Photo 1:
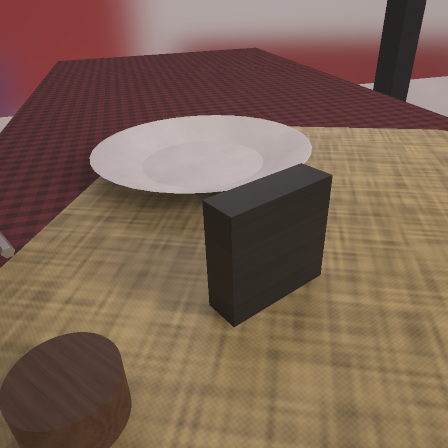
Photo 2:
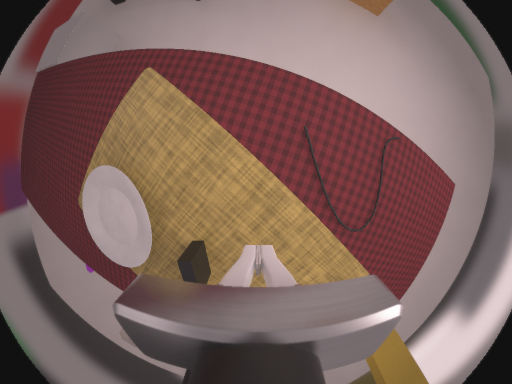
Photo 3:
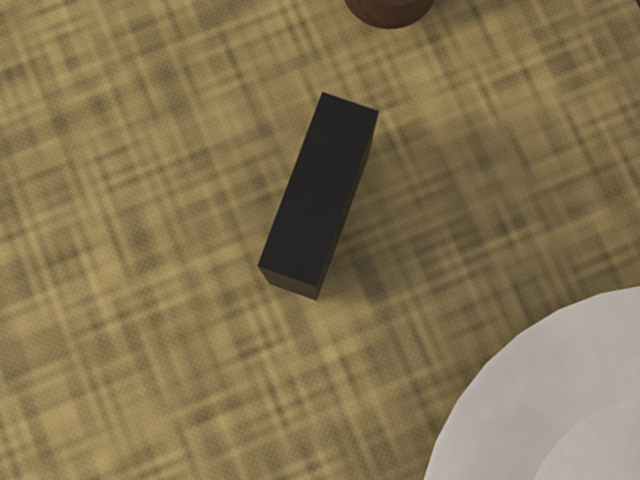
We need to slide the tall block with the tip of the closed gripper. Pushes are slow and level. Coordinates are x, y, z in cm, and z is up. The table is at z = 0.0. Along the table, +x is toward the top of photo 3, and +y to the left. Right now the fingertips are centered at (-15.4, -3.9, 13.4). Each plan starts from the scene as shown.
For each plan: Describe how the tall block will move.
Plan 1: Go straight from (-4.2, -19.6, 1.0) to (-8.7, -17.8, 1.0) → It slides along with almost no turn.
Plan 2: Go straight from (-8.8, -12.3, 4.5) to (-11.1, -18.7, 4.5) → It starts to tip over.
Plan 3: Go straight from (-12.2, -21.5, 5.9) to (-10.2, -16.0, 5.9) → It starts to tip over.
